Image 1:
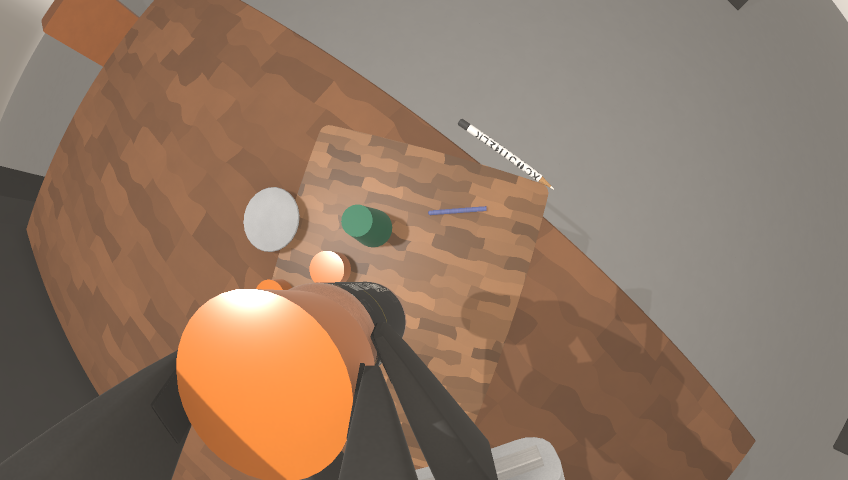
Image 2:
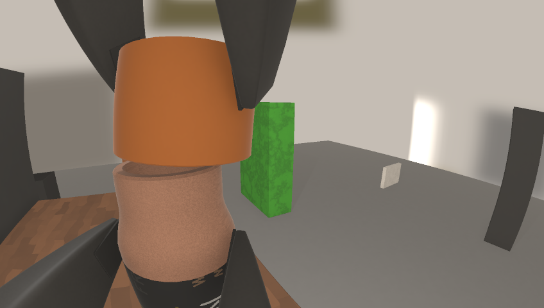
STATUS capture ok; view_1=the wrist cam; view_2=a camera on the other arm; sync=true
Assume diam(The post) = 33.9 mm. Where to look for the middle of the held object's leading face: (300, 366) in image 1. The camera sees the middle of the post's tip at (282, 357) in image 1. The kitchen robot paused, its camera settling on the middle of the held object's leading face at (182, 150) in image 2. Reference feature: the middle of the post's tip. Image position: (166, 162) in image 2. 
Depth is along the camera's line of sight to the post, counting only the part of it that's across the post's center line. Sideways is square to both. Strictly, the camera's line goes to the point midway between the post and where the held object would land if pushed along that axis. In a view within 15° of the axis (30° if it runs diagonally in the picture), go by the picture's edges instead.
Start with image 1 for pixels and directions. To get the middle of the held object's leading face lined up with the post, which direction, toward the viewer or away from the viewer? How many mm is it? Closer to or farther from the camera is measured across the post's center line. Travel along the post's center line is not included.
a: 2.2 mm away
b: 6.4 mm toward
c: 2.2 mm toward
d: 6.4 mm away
d

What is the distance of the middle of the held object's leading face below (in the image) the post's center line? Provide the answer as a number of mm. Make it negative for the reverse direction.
4.0

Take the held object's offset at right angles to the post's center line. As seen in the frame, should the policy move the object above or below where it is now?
Above

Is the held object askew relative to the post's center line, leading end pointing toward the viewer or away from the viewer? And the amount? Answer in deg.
away, 5 degrees

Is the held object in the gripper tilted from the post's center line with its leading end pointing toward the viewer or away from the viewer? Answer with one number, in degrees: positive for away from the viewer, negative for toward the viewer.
5
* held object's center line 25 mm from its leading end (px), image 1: (254, 391)
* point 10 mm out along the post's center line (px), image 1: (263, 365)
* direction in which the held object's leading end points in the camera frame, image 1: [0.02, 0.15, 0.99]
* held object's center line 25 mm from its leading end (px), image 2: (188, 59)
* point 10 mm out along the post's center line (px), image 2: (164, 129)
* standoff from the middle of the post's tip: 4.3 mm
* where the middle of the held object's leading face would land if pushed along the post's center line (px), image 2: (183, 165)
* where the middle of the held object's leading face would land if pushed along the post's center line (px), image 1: (307, 362)

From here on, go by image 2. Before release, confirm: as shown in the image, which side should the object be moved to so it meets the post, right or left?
Left
